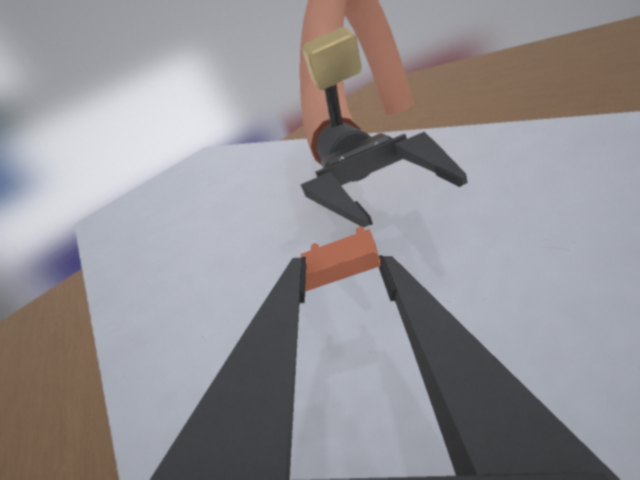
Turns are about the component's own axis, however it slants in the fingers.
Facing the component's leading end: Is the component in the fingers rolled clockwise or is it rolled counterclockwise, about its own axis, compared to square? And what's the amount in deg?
23° clockwise
